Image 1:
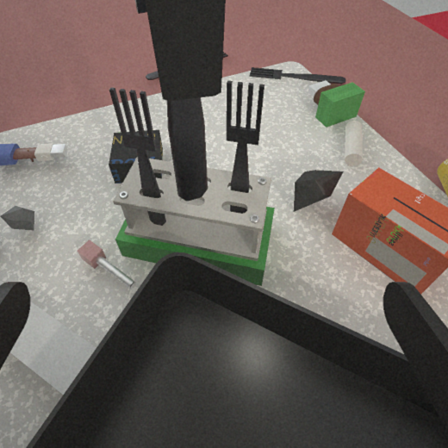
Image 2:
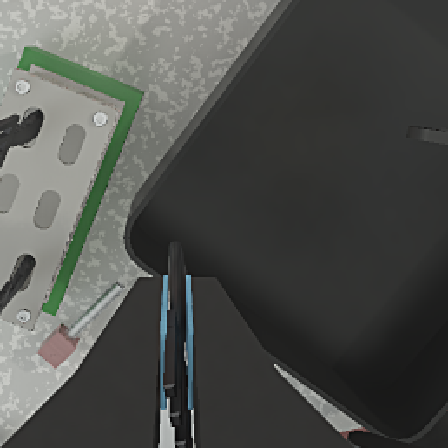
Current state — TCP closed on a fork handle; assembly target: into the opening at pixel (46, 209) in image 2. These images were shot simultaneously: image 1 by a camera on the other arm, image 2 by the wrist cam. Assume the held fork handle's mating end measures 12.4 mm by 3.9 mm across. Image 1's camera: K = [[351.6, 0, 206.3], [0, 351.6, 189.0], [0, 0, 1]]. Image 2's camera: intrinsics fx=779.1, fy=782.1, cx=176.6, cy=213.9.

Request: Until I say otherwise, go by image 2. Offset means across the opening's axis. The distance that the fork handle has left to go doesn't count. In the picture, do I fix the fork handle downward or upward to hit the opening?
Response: Fix it upward in the picture.

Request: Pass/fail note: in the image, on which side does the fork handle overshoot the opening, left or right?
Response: Right

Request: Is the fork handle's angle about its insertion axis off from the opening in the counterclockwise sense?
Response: Yes.
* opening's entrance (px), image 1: (192, 199)
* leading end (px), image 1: (193, 197)
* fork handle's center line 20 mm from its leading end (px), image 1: (190, 162)
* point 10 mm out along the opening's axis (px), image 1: (191, 189)
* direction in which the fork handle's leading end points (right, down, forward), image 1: [0.03, 0.65, 0.76]
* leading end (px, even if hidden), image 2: (178, 256)
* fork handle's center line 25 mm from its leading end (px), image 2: (178, 281)
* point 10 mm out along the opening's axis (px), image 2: (42, 215)
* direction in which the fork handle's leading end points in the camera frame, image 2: [0.00, -0.22, 0.98]
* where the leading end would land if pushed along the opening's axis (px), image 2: (177, 212)
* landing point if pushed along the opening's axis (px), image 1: (200, 272)
